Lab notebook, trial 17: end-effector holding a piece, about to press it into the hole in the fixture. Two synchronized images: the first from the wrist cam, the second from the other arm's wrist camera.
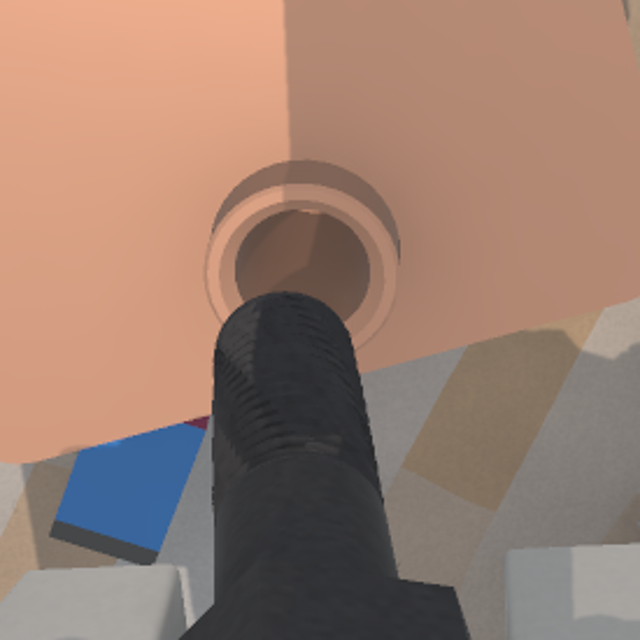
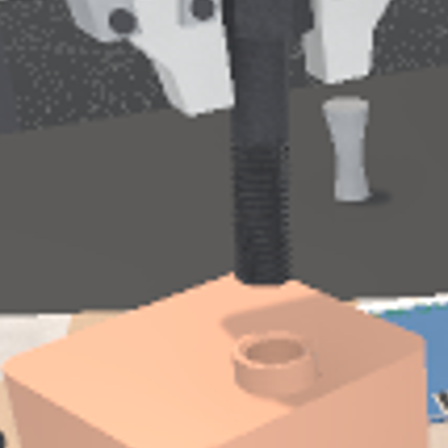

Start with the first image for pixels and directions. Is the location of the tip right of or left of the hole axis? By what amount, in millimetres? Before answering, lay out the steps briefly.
Tip at [283, 353], hole at [302, 278]
Gap along the axis ≈ 16.5 mm
Pushed straight in, it lands at [293, 279]
Its miss has a component of 8.5 px left
Scale that way ≈ 10.77 px/mm
Offset = 8.5 / 10.77 = 0.8 mm
Answer: Left, 0.8 mm
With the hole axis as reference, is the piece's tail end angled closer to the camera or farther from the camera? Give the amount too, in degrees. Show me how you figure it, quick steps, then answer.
If it were straight, the piece would be seen about 25° from end-on
It's seen about 23° from end-on
Its tail end leans 25 - 23 = 2° closer to the camera, so its tip points farther from the camera
Answer: Closer, 2°
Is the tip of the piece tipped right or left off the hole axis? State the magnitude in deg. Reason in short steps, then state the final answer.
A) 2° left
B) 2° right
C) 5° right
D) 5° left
Tip at [283, 353]
30 mm back along its center line: [301, 530]
If it were straight, that would be at [258, 539]
The difference has a component of 41.2 px right
At about 14.91 px/mm, that's 41.2 / 14.91 = 2.8 mm
Its tail end leans asin(2.8 / 30) = 5° that way, so its tip points left
Answer: D
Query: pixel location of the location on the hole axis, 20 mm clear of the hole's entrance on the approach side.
[291, 369]
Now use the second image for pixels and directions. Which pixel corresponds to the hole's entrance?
[274, 346]
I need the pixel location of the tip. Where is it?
[263, 278]
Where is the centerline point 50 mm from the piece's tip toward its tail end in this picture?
[257, 33]
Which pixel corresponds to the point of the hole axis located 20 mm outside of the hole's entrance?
[264, 261]
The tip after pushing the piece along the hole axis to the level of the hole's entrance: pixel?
[270, 348]
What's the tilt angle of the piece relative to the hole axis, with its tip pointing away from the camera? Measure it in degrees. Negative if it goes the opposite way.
-3
